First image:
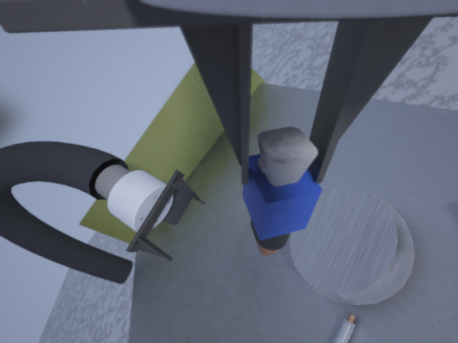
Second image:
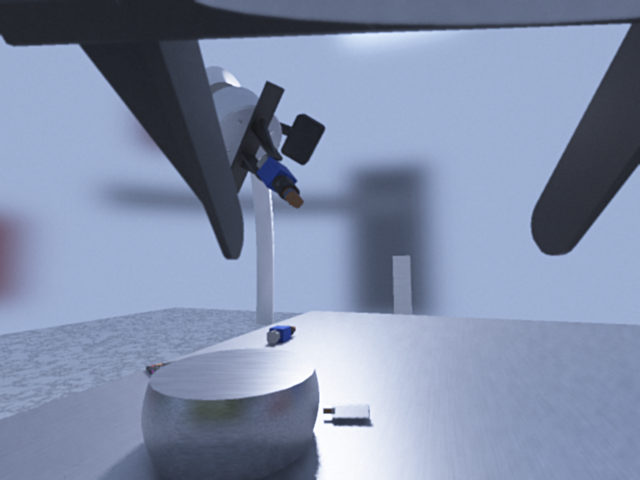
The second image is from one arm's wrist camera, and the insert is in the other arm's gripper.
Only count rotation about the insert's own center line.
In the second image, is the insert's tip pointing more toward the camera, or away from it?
Toward

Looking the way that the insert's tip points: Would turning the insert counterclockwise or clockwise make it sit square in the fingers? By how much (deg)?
16° clockwise

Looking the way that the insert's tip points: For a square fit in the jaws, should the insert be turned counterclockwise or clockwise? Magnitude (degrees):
16° clockwise

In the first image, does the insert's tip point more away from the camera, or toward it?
Away
